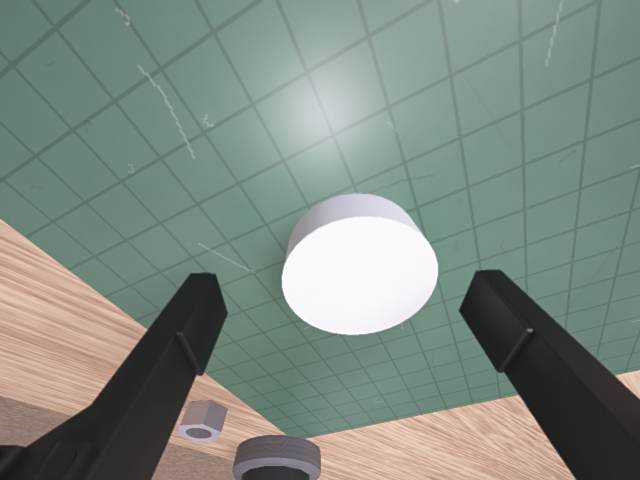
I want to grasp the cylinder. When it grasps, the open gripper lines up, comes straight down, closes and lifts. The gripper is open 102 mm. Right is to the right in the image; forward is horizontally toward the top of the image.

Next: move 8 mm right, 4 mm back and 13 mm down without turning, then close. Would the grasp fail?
No.
